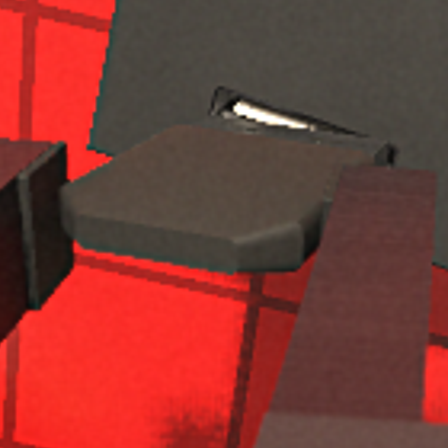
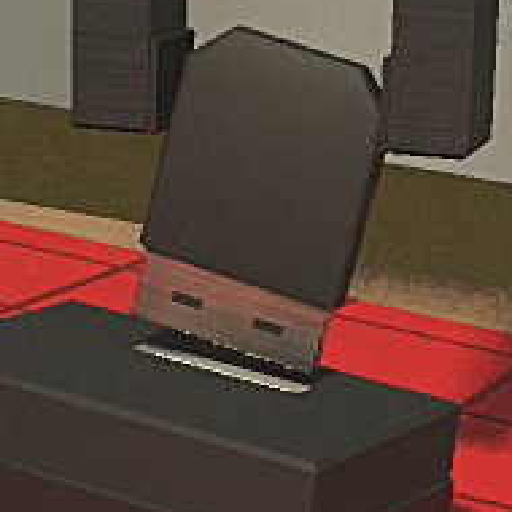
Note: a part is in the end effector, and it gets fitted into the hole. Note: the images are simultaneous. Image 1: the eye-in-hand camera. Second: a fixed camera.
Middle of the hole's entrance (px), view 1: (304, 133)
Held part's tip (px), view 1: (298, 140)
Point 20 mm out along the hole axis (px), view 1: (274, 170)
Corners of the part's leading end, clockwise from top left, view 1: (210, 113), (389, 139), (387, 167), (211, 140)
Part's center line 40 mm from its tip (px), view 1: (185, 223)
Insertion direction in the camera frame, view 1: [0.06, -0.38, 0.92]
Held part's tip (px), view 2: (223, 342)
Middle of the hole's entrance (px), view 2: (220, 367)
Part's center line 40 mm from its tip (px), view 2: (287, 96)
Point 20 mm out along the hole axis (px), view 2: (235, 243)
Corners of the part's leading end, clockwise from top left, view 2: (129, 315), (139, 308), (318, 369), (310, 376)
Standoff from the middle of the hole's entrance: 4.2 mm
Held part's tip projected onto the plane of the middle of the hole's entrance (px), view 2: (220, 367)
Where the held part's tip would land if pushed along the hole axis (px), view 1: (304, 133)

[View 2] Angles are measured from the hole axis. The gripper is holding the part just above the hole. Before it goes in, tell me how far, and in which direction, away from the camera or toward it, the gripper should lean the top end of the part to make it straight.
2.2 degrees, away from the camera

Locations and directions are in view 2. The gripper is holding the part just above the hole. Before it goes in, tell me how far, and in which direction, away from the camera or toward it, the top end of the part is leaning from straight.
2.2 degrees, toward the camera

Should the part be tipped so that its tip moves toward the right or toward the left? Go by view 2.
Its tip should move toward the right.

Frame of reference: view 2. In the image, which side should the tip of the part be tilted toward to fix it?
Right

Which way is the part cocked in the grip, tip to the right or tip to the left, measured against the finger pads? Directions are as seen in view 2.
Left

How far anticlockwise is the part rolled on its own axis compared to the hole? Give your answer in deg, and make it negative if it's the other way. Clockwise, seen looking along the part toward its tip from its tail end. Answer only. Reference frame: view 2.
13.5

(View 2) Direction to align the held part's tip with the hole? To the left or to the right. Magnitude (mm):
0.0 mm
